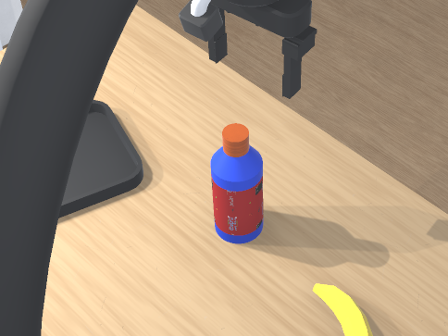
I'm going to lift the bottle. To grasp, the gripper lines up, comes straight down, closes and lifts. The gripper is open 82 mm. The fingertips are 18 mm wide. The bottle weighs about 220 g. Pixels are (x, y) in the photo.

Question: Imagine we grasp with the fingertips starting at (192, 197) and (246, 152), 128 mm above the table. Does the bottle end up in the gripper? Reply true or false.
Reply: false
